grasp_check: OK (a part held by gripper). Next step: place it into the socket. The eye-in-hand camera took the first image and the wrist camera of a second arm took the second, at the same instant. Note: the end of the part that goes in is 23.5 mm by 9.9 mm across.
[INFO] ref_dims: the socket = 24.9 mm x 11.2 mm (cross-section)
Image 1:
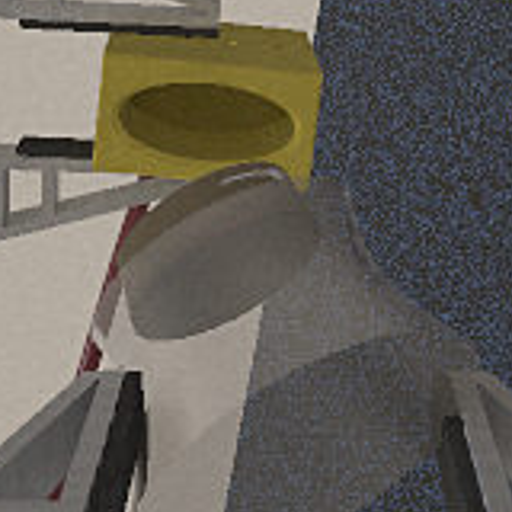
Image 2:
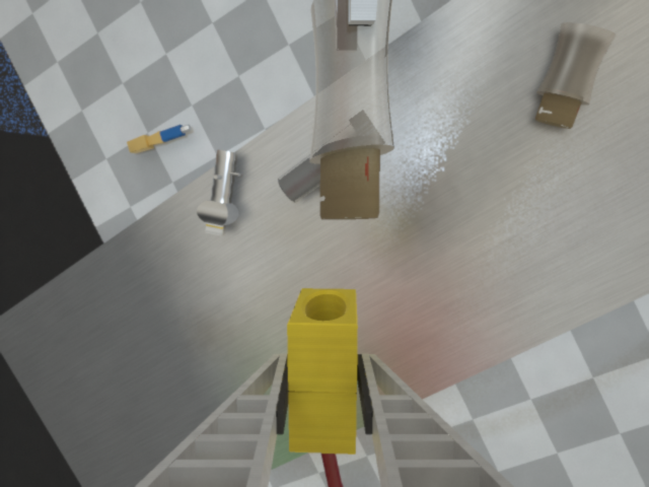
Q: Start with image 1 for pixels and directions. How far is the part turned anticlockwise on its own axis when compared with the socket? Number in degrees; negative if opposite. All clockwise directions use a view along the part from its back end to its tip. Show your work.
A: Across its tip, its midline runs from (124, 261) to (277, 172)
Matched to the socket, that would run from (113, 212) to (287, 221)
So it's rolled about 35° anticlockwise
Answer: 35
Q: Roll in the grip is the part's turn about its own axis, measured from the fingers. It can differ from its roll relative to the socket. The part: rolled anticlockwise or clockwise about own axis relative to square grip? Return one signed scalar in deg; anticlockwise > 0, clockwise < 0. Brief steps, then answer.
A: Across its tip, its midline runs from (124, 261) to (277, 172)
Square in the fingers, that would run from (113, 223) to (287, 211)
So it's rolled about 28° anticlockwise
Answer: 28
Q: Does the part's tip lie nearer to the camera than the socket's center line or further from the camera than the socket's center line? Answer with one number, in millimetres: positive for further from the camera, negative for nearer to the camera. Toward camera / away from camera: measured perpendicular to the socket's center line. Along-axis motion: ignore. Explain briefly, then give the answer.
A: Image 1: tip at (201, 216), socket at (207, 123)
Image 2: tip at (347, 218), socket at (325, 303)
Let g be the gap along the axis, d the offset away from image 1's camera, and s the offset to the right in image 1
s ≈ -0.6 mm
In image 1 it looks 11.5 mm out along the axis: 0.25 g + 0.97 d + 0.01 s = 11.5
In image 2 it looks 22.3 mm out along the axis: 0.95 g + 0.01 d + 0.31 s = 22.3
Solving: g = 23.6 mm, d = 5.8 mm
Answer: 5.8
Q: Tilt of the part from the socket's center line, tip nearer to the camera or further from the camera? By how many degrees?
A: Nearer, 1 deg
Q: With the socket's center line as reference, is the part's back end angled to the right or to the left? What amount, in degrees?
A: Right, 9 deg
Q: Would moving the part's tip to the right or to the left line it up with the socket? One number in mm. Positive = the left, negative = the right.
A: -0.6
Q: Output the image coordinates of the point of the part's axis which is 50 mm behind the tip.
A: (284, 403)
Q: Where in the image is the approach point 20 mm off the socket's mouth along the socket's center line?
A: (207, 163)
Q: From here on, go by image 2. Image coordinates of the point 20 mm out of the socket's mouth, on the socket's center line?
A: (325, 231)
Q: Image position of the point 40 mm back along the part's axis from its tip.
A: (349, 66)
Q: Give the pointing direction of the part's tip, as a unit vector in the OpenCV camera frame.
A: [-0.01, 1.00, 0.02]
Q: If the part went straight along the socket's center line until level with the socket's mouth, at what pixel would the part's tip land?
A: (346, 304)
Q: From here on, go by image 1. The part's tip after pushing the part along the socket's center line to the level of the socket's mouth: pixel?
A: (202, 163)
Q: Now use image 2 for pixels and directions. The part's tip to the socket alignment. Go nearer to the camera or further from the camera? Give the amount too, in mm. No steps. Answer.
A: Further, 0.2 mm
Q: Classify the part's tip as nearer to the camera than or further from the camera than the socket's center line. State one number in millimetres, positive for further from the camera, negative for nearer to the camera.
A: -0.2
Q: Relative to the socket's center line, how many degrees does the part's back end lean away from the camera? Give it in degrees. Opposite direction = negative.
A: 9
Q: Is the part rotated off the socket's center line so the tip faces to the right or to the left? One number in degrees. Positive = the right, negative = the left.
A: 0
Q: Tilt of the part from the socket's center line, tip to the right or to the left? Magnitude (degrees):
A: 0 deg
